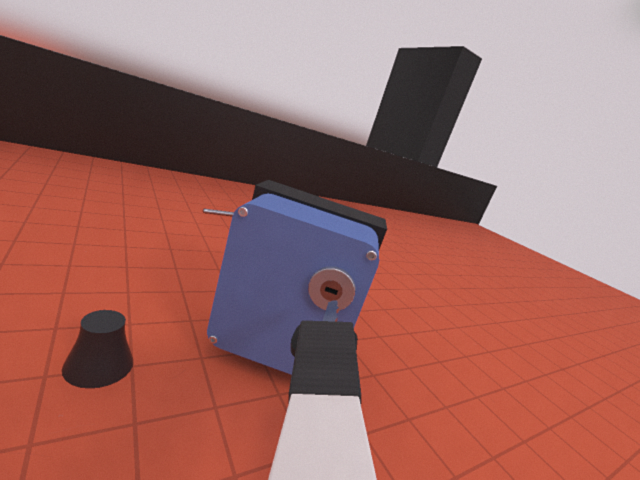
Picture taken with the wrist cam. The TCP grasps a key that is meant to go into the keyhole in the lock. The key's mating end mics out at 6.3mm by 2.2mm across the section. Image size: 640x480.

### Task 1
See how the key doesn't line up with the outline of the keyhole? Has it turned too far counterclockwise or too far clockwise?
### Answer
counterclockwise

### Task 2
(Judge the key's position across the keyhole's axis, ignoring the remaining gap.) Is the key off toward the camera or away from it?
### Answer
toward

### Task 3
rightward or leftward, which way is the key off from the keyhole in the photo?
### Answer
rightward
